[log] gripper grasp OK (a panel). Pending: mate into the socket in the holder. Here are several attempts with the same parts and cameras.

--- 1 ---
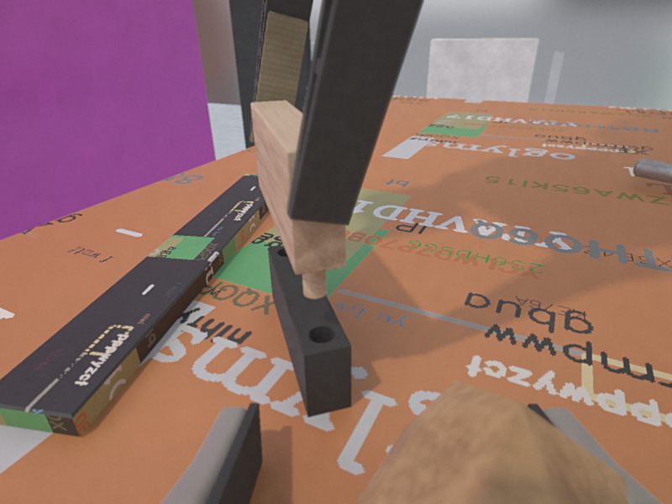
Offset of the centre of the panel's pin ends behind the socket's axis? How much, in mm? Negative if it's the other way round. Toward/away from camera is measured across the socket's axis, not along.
3.0

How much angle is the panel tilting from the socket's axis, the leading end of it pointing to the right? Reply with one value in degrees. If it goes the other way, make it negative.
0
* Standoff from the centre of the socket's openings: 9.6 mm

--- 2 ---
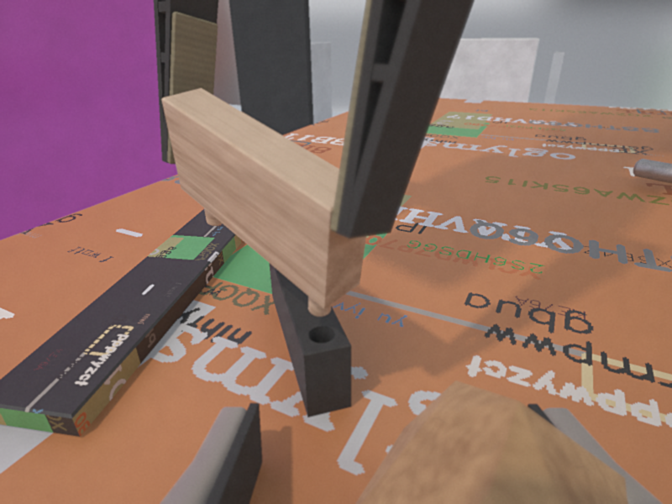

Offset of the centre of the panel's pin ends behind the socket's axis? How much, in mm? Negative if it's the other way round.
-1.4

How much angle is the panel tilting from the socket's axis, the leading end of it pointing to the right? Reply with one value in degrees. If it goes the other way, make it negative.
-2
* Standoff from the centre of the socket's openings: 10.0 mm

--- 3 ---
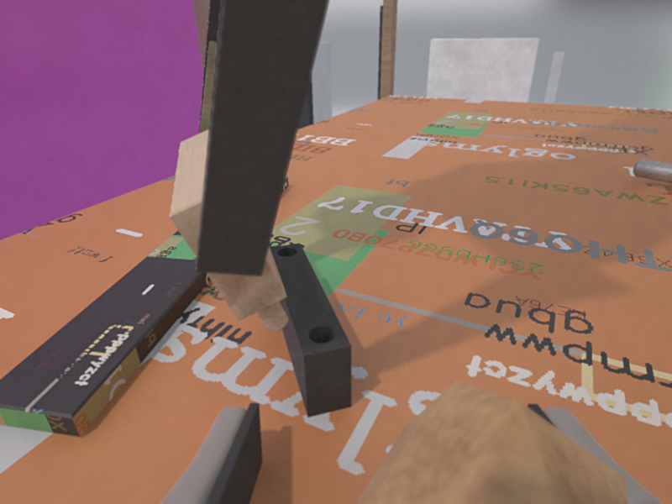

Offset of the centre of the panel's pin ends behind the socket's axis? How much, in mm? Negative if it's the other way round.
-1.1

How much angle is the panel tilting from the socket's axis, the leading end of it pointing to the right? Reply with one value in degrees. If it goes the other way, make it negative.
20
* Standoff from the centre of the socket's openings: 4.7 mm

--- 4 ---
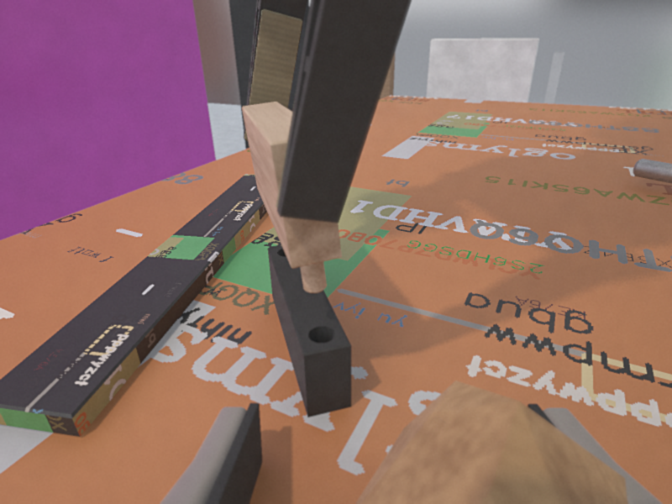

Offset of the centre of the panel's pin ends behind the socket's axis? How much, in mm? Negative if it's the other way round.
3.0

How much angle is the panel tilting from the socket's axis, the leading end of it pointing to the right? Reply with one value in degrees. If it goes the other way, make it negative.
5
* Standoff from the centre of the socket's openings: 10.2 mm

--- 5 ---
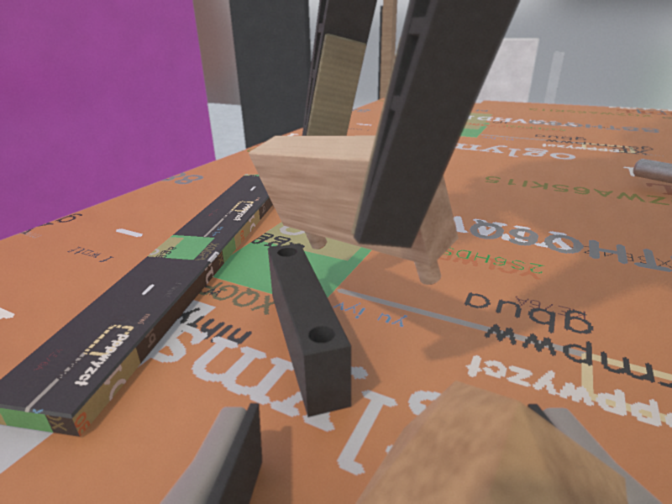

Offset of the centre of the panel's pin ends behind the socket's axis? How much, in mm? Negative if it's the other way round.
4.7

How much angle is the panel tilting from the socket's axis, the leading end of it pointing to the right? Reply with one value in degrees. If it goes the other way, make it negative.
19
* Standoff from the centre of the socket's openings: 5.5 mm
